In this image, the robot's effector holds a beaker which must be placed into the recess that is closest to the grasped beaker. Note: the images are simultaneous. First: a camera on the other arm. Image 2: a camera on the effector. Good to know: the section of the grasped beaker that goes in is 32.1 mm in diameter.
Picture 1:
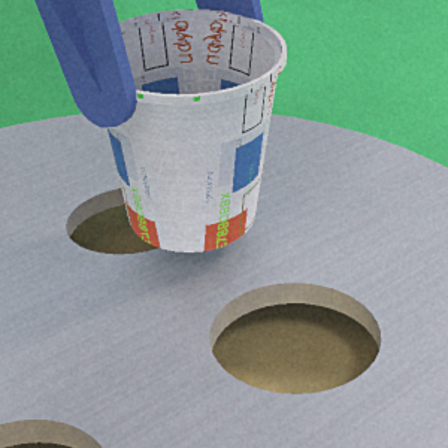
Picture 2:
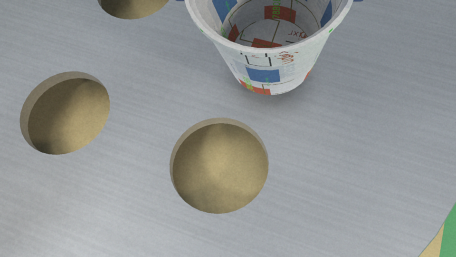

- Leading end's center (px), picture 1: x=192, y=211
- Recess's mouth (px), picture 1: x=132, y=217
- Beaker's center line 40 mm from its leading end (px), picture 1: x=186, y=70
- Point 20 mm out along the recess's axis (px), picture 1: x=124, y=151
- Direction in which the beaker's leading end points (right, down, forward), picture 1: [0.02, 0.88, 0.47]
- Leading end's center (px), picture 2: x=271, y=55
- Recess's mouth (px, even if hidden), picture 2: x=273, y=22
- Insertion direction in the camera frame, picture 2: [0.06, 0.37, 0.93]
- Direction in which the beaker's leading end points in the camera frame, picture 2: [0.13, 0.27, 0.95]
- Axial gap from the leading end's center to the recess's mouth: 9 mm
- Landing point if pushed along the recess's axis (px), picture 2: x=270, y=67
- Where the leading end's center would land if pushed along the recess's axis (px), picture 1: x=194, y=241
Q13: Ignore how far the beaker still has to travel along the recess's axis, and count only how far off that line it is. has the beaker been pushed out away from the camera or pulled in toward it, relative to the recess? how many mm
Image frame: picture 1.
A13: pulled in toward the camera, 16 mm
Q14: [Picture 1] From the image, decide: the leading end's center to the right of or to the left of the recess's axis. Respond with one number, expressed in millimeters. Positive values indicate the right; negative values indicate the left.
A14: 16
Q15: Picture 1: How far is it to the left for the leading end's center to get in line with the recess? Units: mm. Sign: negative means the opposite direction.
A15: 16
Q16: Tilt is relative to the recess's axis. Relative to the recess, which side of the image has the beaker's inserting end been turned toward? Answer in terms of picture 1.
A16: Left
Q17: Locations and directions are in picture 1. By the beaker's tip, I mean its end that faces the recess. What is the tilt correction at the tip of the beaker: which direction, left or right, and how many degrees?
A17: Right, 1.9°
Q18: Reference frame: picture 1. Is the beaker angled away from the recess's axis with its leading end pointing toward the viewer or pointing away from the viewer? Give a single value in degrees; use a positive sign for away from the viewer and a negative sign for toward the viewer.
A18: 6.9
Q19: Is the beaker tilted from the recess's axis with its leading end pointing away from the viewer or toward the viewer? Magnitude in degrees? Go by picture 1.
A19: Away, 6.9°
